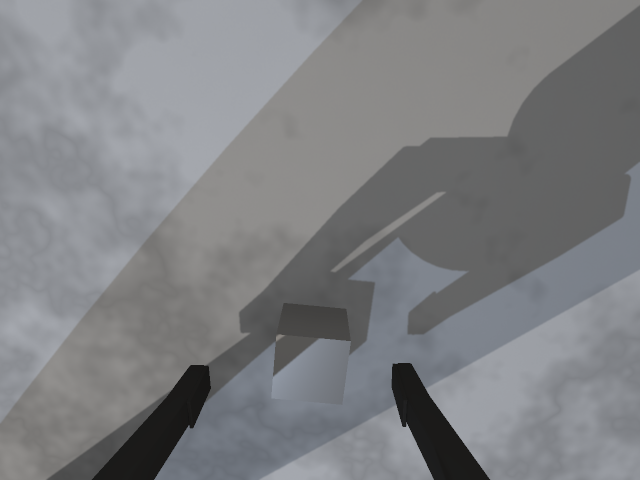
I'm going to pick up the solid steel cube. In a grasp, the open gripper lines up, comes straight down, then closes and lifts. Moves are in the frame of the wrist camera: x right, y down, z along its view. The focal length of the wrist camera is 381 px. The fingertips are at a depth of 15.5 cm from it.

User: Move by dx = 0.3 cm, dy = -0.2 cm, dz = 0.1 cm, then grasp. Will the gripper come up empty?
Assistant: No

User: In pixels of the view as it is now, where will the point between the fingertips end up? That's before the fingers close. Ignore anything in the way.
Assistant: [308, 369]
